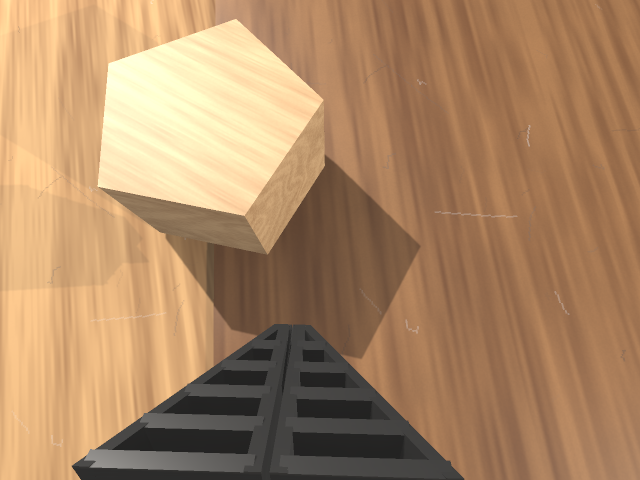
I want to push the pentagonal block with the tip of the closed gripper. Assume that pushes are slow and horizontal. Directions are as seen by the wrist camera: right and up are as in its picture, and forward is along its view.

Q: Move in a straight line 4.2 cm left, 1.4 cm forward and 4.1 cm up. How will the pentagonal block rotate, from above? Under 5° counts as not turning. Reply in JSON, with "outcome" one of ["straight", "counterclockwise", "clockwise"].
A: {"outcome": "clockwise"}

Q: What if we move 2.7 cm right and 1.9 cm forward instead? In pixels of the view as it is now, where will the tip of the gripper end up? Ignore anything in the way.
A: [377, 318]

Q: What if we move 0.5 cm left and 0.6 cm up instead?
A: [275, 311]

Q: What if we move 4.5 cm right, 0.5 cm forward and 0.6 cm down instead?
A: [444, 346]
